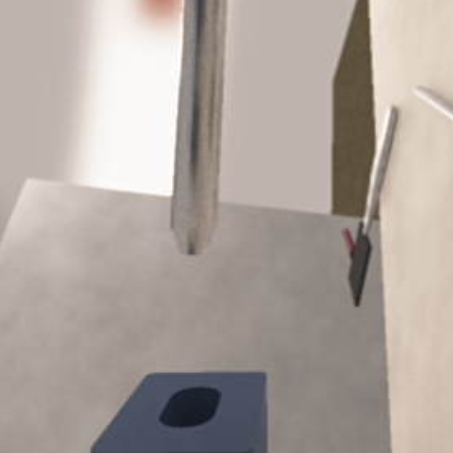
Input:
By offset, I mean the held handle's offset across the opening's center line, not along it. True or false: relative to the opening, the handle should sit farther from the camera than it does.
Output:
False
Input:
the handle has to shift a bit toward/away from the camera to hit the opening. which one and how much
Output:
toward, 6.8 mm
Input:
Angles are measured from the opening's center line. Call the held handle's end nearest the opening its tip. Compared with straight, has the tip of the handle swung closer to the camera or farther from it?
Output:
closer
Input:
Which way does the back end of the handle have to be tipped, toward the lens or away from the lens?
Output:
Toward the lens
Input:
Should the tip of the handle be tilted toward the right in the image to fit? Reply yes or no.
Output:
yes
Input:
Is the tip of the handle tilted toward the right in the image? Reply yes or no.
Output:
no
